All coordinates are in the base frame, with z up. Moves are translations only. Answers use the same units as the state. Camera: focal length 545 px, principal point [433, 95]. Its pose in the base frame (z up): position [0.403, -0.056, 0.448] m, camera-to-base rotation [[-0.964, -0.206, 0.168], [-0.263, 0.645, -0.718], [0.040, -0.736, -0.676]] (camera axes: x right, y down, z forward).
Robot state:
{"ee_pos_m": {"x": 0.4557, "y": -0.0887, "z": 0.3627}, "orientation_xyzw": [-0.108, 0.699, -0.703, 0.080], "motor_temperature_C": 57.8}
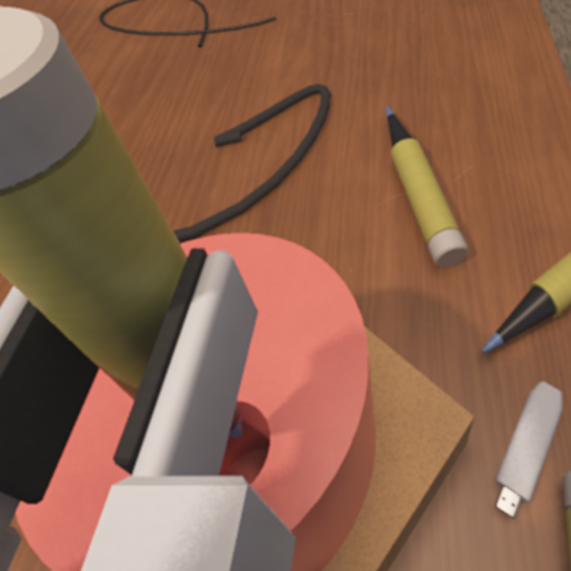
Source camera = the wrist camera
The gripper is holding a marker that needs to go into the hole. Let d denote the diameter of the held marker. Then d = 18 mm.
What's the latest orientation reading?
[-0.108, 0.699, -0.703, 0.080]

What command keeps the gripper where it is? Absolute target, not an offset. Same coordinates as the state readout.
{"x": 0.4557, "y": -0.0887, "z": 0.3627}
